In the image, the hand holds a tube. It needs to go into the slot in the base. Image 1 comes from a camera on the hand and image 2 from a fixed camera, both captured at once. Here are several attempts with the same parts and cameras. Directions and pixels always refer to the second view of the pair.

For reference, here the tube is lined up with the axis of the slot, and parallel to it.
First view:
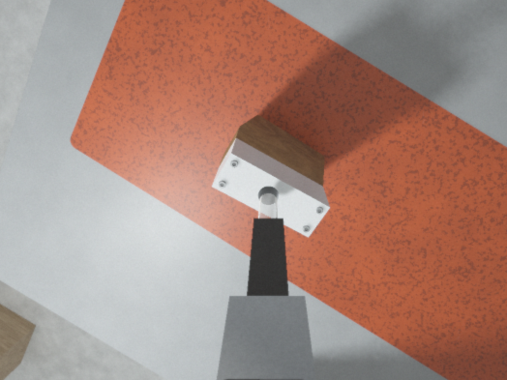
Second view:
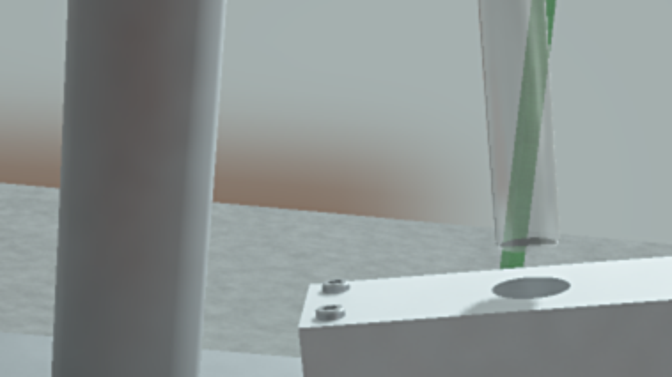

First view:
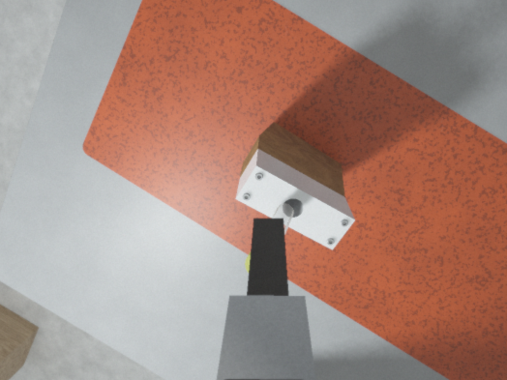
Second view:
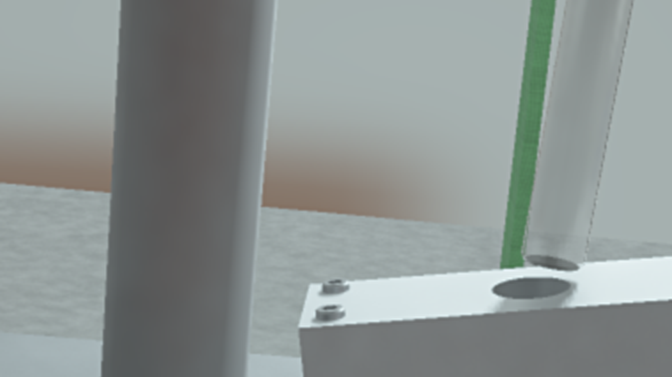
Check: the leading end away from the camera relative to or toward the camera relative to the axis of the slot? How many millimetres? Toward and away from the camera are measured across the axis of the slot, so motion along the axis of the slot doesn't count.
away, 3 mm
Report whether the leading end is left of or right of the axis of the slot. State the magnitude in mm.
right, 4 mm
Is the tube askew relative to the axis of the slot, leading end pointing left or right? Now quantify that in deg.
left, 14 degrees

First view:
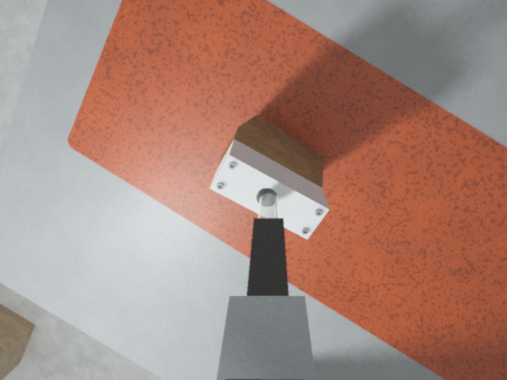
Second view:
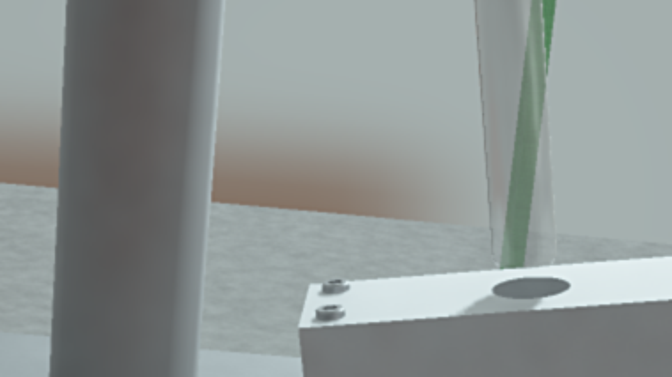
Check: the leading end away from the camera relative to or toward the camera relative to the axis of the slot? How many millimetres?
toward, 1 mm
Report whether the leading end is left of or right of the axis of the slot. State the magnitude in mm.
left, 1 mm
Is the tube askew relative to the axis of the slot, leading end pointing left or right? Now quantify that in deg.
0 degrees

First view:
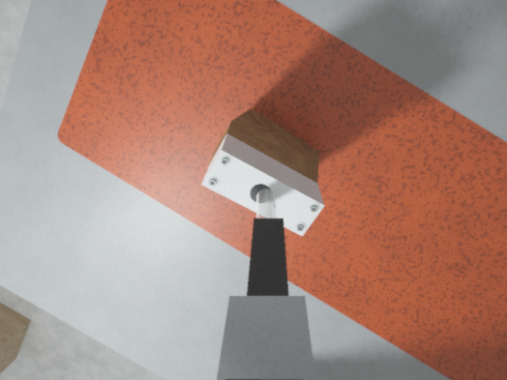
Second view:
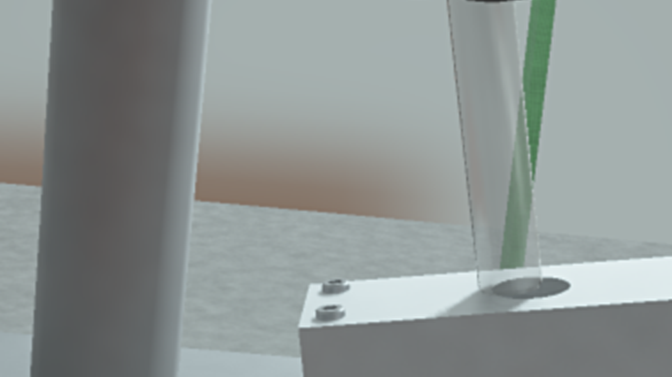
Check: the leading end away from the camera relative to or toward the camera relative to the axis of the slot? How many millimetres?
toward, 1 mm
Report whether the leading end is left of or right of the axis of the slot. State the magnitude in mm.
left, 4 mm
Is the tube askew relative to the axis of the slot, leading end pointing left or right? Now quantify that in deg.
right, 2 degrees

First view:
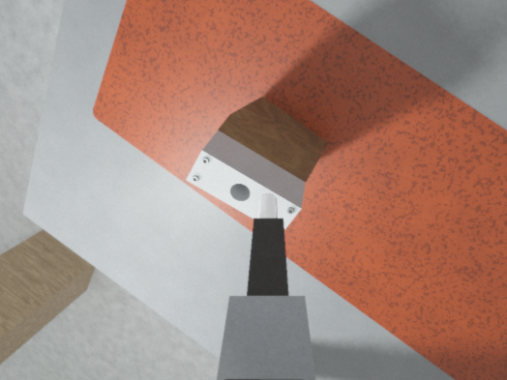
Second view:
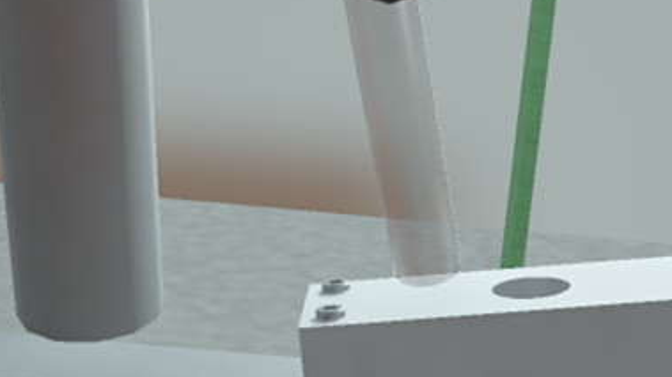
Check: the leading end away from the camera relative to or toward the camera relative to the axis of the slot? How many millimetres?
toward, 11 mm
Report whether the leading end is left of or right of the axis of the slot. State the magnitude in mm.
left, 19 mm
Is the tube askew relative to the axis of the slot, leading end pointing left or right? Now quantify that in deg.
right, 4 degrees
